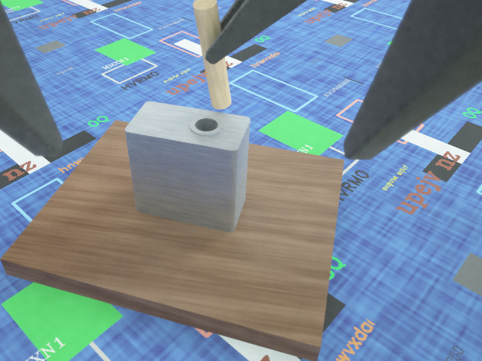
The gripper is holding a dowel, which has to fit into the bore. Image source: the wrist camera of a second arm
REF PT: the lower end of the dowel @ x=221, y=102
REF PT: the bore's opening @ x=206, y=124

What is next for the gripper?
Tilt the dowel's rear end 7.9 degrees to the right and 10.9 degrees away from the viewer, pivoting on its leading end. Shift the dowel 7.6 mm to the left and 17.1 mm toward the viewer. Then guide it straight in.
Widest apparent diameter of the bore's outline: 23 px
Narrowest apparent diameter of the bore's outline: 13 px
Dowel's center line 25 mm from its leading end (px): x=215, y=64
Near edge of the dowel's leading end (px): x=221, y=109
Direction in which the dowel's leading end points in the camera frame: [0.16, 0.65, 0.75]
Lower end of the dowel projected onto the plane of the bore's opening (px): x=221, y=106
